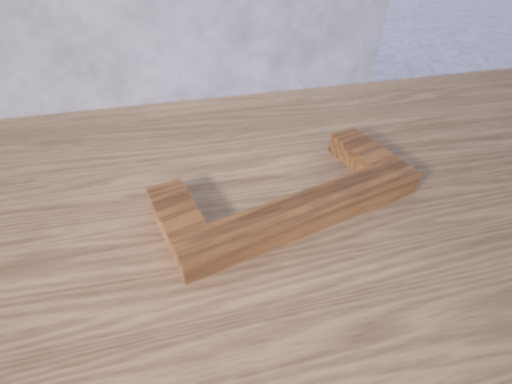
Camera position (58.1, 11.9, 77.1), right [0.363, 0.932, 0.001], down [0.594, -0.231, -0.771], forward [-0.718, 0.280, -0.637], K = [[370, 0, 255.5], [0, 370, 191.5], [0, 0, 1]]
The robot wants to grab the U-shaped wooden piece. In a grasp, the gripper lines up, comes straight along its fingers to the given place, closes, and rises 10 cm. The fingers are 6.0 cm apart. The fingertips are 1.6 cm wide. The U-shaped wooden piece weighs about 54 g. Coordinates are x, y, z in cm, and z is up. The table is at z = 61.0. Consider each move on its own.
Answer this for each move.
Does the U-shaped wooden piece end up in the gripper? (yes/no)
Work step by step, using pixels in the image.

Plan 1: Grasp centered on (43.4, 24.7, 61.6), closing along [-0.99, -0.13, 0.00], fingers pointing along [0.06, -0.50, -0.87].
Open fingertips: (329, 171) and (391, 224)
Their height above the table: 0.6 cm
Way in: clear.
The fingers overlap it by 1.5 cm from their tips.
Width at the pads: 2.2 cm
Once gripped, the pads press on it head-on.
Weight: about 54 g
Center of mass: (295, 199)
The pads can hold that.
Answer: yes

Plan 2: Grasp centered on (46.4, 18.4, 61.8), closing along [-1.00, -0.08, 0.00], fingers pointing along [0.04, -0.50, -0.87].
Open fingertips: (264, 218) and (320, 296)
Their height above the table: 0.8 cm
Way in: a finger hits the U-shaped wooden piece at (282, 204).
Answer: no

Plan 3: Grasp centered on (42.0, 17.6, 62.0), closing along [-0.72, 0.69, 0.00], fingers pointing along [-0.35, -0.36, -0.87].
Open fingertips: (225, 237) and (264, 177)
Their height above the table: 1.0 cm
Way in: a finger hits the U-shaped wooden piece at (244, 237).
Answer: no

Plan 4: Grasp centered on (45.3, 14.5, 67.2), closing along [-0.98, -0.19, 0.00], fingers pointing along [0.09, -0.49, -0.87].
Open fingertips: (178, 147) and (240, 220)
Their height above the table: 6.2 cm
Way in: clear.
Between the pads: nothing. They close 8.5 cm to the side of it.
Answer: no

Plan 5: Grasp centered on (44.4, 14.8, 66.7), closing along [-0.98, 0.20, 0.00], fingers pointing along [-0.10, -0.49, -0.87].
Open fingertips: (203, 141) and (213, 219)
Their height above the table: 5.7 cm
Way in: clear.
Between the pads: nothing. They close 4.4 cm short of it.
Answer: no
